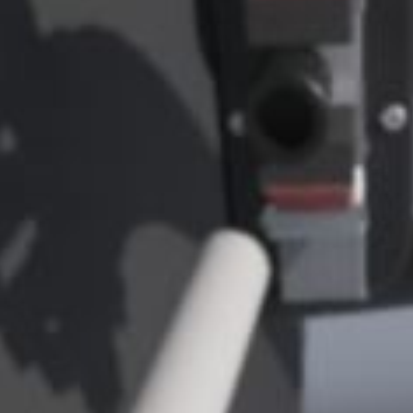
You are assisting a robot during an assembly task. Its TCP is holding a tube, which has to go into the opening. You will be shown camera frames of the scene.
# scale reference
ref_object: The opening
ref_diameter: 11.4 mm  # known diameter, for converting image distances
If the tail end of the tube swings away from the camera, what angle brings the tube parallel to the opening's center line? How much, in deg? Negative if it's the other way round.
-1

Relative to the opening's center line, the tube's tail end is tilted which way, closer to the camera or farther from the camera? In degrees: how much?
farther, 1°

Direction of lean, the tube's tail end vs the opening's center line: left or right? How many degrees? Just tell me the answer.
left, 3°

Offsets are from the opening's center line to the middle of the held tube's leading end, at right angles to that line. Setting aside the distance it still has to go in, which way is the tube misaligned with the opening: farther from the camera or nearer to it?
Farther

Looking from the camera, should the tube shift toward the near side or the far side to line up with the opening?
Near side

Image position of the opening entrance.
(285, 120)

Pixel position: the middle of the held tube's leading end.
(230, 268)

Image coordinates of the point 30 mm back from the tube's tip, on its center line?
(190, 372)

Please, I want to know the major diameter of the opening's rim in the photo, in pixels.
66 px

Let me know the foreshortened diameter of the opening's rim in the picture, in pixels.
60 px

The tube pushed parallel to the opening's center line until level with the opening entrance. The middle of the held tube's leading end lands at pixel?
(267, 124)

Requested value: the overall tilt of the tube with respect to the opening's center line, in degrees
3°
